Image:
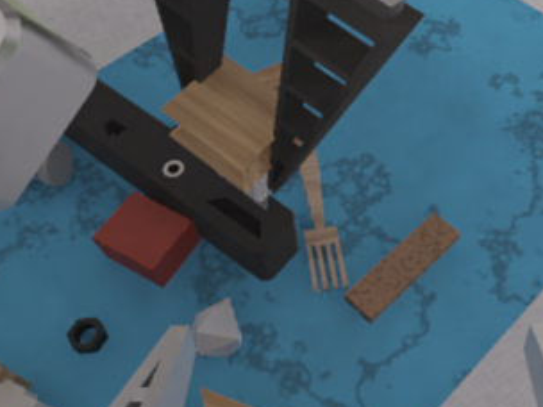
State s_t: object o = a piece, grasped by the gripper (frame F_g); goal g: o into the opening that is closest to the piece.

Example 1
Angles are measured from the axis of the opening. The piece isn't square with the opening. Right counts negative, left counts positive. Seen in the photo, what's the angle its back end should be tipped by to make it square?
3°
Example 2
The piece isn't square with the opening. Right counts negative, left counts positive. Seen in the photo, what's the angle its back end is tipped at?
-3°
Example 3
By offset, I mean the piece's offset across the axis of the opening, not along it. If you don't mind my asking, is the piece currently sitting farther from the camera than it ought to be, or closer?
farther
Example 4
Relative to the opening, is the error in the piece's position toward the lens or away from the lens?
Away from the lens
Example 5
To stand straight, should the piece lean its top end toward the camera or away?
away
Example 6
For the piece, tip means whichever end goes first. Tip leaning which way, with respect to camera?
Away from the camera.
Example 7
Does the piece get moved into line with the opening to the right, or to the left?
left
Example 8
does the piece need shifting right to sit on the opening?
no
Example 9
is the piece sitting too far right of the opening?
yes
